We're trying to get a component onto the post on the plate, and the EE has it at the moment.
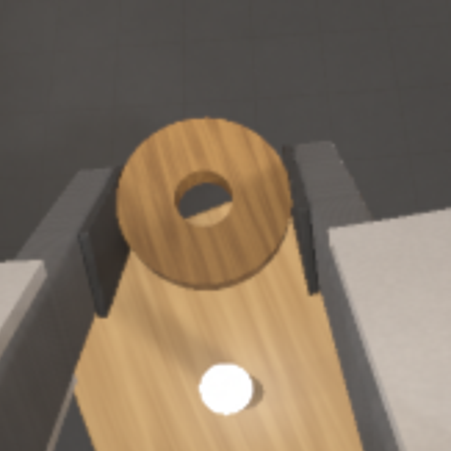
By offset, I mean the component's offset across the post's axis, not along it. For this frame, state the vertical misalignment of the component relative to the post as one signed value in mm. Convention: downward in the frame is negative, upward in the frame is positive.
+35.3 mm
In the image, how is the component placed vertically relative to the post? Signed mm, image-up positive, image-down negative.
+35.3 mm
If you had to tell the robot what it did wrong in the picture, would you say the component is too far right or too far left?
I'd say it's too far left.
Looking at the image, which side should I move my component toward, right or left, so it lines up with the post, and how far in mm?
Right, 4.7 mm
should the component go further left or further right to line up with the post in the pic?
further right
